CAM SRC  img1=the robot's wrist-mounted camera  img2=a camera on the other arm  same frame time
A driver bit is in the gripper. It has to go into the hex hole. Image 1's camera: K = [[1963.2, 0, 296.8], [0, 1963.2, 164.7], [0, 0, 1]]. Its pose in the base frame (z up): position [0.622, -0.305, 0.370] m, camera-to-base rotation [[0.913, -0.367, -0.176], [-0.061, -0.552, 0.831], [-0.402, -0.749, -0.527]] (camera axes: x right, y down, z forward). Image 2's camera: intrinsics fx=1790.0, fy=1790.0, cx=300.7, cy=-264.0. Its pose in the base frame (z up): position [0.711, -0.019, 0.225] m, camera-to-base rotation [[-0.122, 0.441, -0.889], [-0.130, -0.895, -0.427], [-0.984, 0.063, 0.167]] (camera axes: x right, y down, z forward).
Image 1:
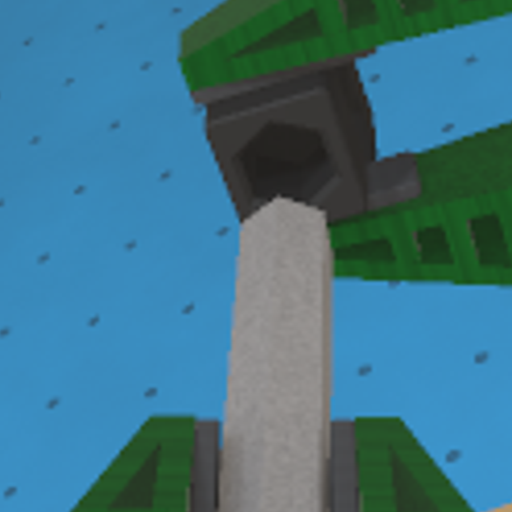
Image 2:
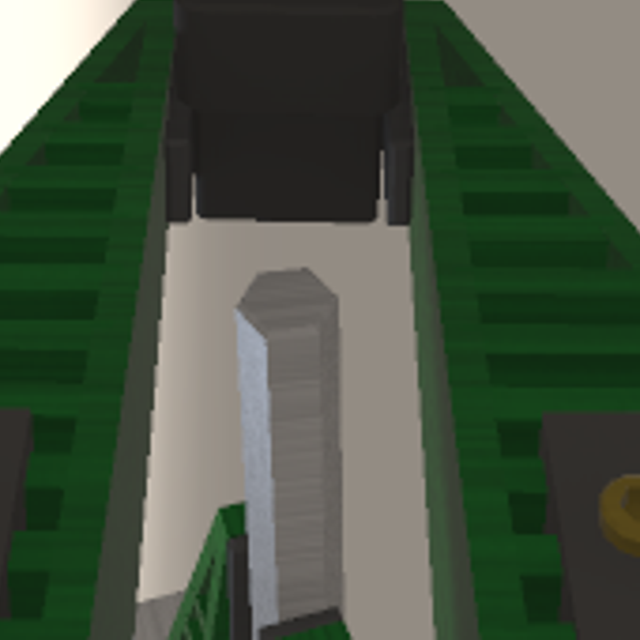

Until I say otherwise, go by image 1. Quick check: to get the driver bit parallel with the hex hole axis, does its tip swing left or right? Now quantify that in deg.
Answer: 1.3 degrees left

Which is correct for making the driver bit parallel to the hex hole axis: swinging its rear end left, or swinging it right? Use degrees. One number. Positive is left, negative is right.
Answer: -1.3

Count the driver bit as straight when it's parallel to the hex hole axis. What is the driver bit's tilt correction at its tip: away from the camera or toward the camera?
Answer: The tip needs 2.3° away from the camera.

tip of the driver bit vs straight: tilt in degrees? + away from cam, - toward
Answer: -2.3°

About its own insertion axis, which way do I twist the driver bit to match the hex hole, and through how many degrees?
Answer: Counterclockwise, through 8.0 degrees.

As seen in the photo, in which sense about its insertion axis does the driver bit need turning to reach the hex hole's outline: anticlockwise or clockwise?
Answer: anticlockwise

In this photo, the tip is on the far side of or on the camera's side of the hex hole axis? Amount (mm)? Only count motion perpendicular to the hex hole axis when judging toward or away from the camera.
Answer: 0.1 mm to the camera's side
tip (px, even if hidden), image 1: (286, 235)
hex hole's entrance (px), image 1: (287, 169)
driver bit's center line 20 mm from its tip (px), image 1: (282, 342)
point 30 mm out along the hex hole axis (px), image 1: (286, 306)
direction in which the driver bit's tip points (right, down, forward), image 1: [0.02, -0.48, 0.88]
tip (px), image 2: (287, 298)
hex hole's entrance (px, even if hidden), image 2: (289, 170)
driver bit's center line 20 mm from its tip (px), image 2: (292, 444)
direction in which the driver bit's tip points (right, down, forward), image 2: [-0.02, -0.88, -0.47]
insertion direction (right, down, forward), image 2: [0.01, -0.90, -0.45]
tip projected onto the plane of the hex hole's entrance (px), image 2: (288, 170)
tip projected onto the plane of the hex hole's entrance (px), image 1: (286, 168)
